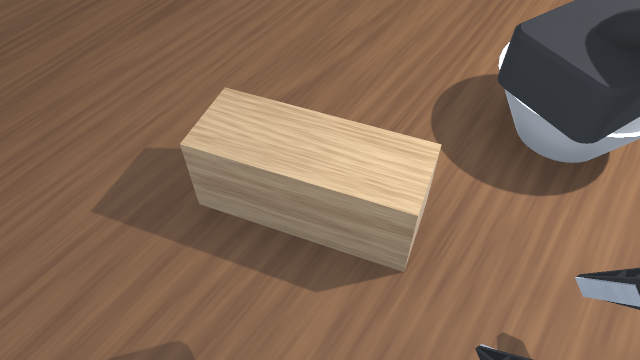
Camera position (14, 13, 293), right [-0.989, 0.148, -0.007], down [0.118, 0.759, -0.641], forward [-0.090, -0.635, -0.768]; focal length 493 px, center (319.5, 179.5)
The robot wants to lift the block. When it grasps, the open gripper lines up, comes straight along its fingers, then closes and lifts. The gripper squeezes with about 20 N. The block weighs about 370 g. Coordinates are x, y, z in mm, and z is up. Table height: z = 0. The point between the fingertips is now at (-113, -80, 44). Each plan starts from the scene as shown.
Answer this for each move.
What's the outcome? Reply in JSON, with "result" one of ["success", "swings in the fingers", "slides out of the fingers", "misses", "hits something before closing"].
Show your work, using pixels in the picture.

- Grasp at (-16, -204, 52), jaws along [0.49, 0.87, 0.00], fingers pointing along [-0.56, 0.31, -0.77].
Open fingertips: (298, 198) and (336, 124)
Their height above the table: 52 mm
Way in: clear.
The fingers overlap it by 21 mm from their tips.
Width at the pads: 60 mm
Once gripped, the pads press on it head-on.
Weight: about 370 g
Center of mass: (311, 176)
The pads can hold that.
Answer: {"result": "success"}

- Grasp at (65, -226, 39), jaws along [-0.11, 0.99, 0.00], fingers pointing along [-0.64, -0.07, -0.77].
Open fingertips: (193, 128) and (204, 200)
Their height above the table: 39 mm
Way in: clear.
The fingers overlap it by 16 mm from their tips.
They meet a corner or a slope.
That's too steep for friction to hold.
Answer: {"result": "slides out of the fingers"}

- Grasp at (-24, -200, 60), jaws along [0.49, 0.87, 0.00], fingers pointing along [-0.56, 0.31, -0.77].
Open fingertips: (311, 194) and (348, 119)
Their height above the table: 60 mm
Way in: clear.
The fingers overlap it by 11 mm from their tips.
Width at the pads: 60 mm
Once gripped, the pads press on it head-on.
Weight: about 370 g
Center of mass: (311, 176)
The pads can hold that.
Answer: {"result": "success"}
